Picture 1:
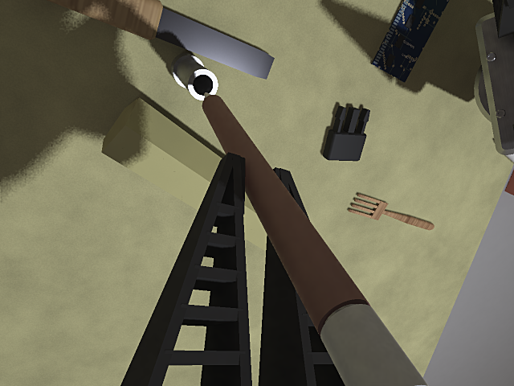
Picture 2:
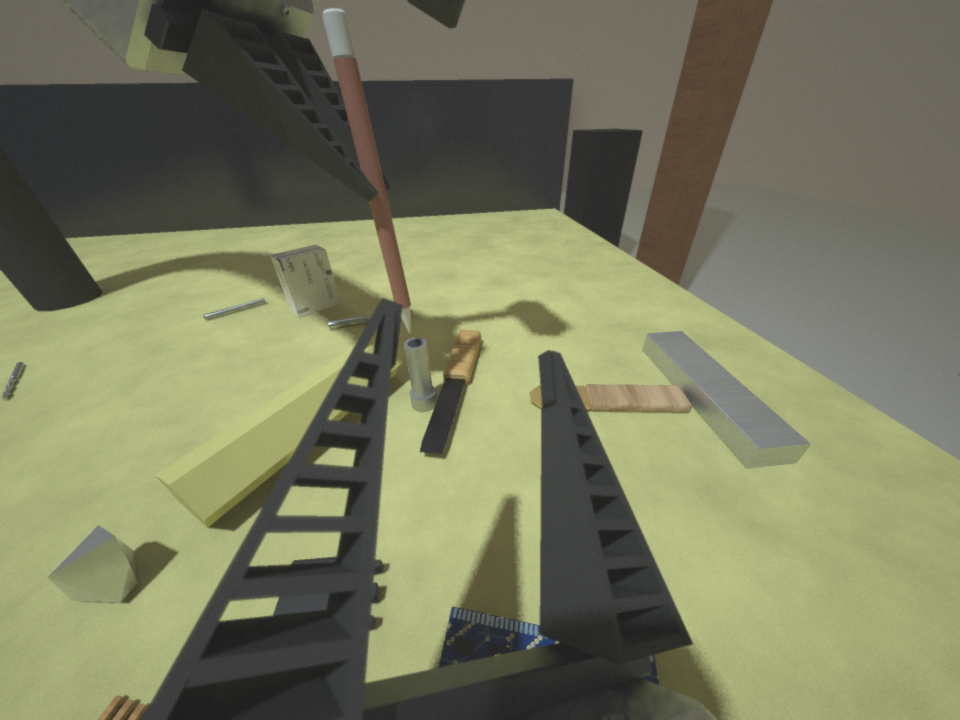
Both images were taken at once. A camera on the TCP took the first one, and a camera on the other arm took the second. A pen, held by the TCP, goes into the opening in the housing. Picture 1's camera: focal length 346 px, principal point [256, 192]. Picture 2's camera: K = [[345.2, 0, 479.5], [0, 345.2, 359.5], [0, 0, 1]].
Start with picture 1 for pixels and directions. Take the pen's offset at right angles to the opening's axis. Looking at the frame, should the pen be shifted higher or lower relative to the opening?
Higher
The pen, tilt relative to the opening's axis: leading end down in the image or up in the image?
Up
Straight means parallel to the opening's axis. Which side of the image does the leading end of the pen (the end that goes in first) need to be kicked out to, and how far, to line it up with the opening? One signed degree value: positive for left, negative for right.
2°
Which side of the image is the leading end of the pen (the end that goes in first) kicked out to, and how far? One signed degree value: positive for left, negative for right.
-2°
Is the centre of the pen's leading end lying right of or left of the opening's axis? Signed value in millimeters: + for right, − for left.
-1
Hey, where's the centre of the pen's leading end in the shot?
[205, 93]
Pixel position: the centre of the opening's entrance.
[203, 85]
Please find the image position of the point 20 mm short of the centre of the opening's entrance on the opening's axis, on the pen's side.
[212, 93]
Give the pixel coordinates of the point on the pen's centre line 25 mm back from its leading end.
[215, 109]
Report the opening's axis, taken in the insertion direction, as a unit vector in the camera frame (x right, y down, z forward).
[-0.33, -0.44, 0.84]
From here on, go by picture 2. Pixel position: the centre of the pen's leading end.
[409, 333]
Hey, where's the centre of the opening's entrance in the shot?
[415, 343]
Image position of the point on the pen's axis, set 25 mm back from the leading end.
[401, 297]
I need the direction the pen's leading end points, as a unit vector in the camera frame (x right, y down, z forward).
[0.09, 0.83, 0.56]
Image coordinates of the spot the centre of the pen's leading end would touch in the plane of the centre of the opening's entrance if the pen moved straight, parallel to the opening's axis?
[411, 343]
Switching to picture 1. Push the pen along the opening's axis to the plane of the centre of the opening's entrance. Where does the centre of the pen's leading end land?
[202, 90]
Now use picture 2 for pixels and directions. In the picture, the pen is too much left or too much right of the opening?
Too much left
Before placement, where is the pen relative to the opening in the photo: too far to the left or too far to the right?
It's too far to the left.
